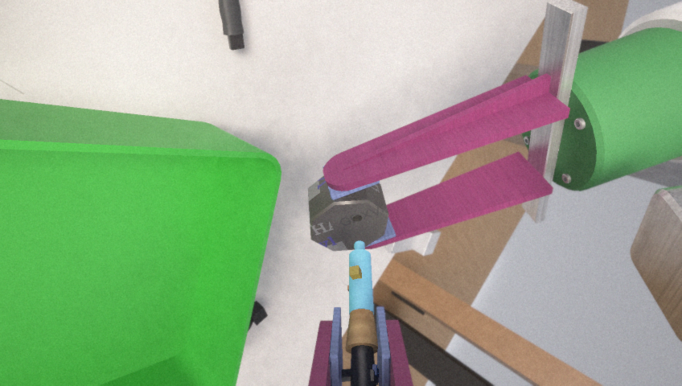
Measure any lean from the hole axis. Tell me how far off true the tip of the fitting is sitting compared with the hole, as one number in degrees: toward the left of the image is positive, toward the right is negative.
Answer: -7°
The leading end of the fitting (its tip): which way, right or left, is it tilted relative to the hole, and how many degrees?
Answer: Right, 7°
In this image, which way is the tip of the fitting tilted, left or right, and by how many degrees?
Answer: Right, 7 degrees
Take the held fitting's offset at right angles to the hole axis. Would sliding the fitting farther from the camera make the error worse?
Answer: No
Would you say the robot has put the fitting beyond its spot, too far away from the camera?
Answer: No
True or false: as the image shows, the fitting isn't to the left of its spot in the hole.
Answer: False
